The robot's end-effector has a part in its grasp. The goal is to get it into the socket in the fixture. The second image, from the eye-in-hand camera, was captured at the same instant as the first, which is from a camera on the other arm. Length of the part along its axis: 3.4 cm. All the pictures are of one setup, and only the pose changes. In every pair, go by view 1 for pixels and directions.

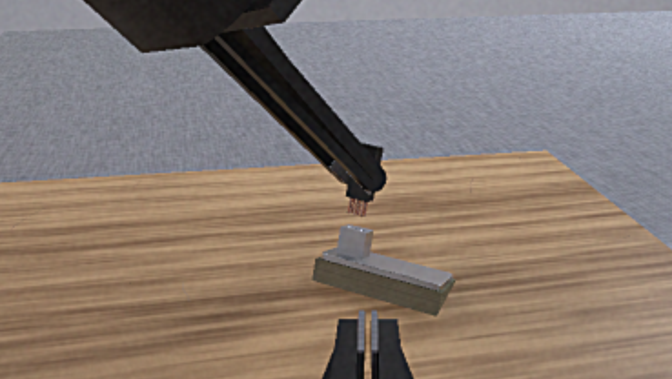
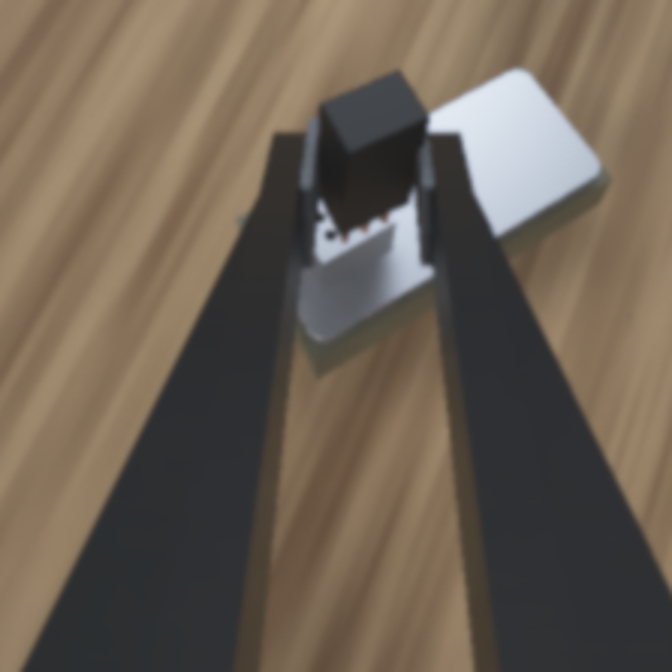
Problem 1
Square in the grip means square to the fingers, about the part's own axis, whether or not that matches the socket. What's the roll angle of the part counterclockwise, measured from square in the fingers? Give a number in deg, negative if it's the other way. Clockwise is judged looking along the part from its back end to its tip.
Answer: 28.4
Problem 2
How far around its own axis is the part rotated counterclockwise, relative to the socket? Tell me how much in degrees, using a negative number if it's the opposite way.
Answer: -3.0
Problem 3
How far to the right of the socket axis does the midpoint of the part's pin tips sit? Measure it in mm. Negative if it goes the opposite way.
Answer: -1.6

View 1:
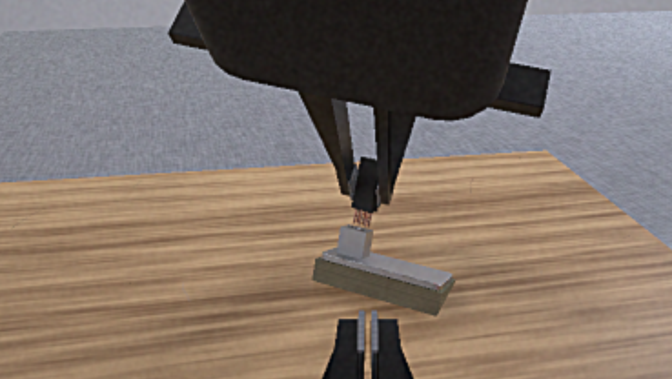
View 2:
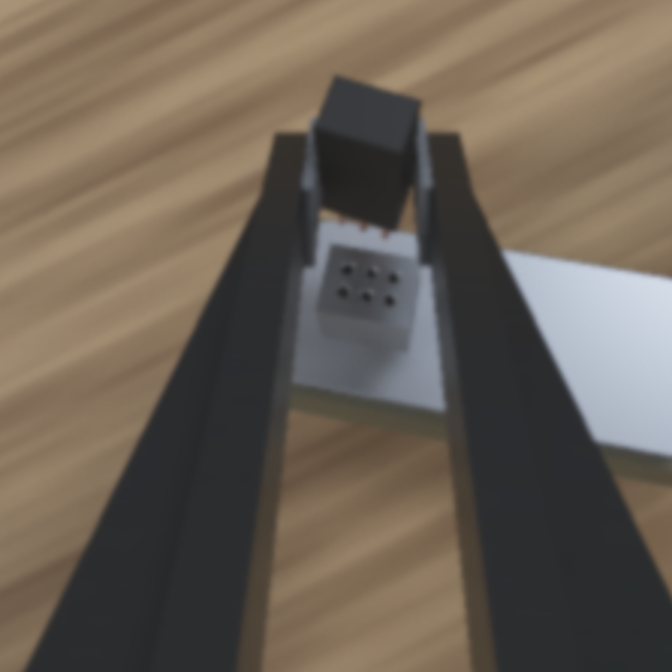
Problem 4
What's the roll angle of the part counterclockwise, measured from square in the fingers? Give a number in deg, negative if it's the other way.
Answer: -18.8
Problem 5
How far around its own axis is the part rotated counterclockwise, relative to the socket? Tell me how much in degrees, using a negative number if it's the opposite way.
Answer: -7.5
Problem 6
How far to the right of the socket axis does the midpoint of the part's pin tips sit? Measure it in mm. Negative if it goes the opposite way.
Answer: 1.6

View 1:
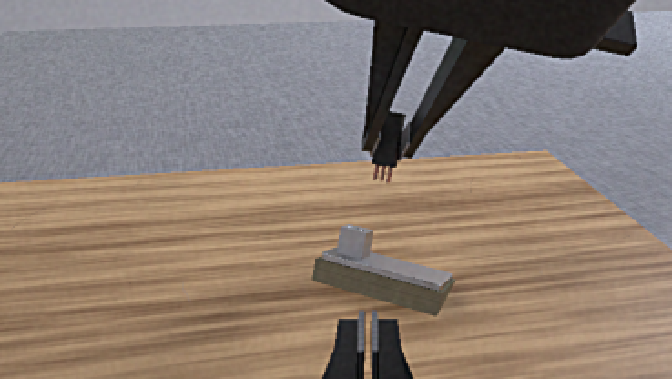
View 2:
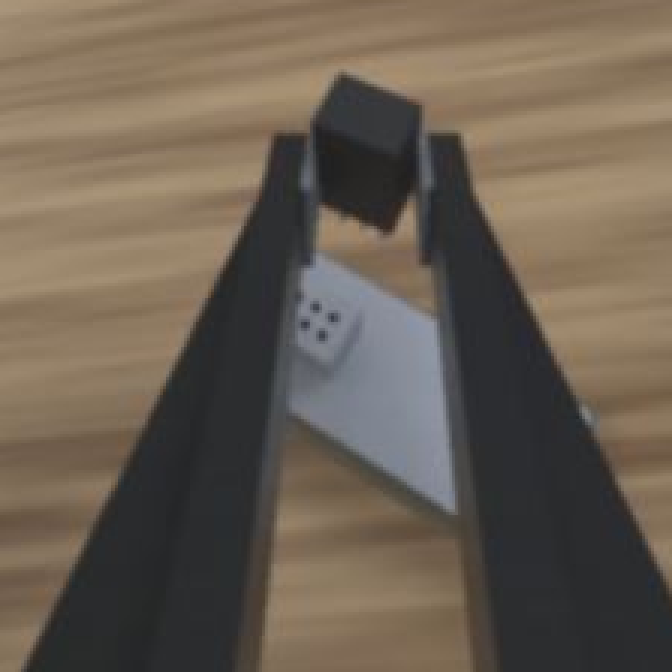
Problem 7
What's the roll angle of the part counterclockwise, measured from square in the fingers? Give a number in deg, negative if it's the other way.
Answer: -24.9
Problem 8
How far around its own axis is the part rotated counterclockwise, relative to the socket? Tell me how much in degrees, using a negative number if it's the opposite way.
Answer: 5.7
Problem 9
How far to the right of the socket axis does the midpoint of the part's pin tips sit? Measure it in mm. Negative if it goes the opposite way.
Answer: 8.1

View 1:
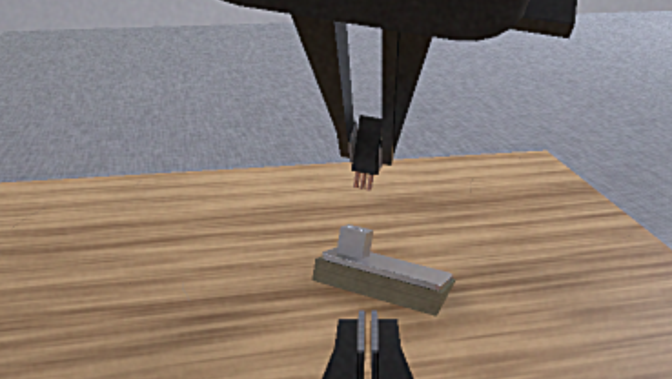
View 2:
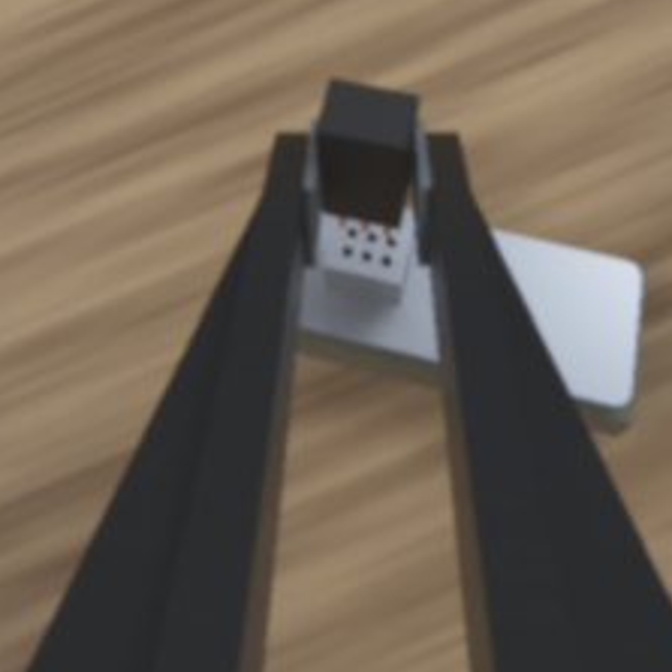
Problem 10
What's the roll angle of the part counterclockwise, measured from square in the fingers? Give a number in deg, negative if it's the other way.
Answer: -12.8
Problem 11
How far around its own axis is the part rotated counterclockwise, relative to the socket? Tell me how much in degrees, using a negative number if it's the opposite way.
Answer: 1.5
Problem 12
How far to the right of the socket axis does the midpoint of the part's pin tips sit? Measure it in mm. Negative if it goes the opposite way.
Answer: -0.7
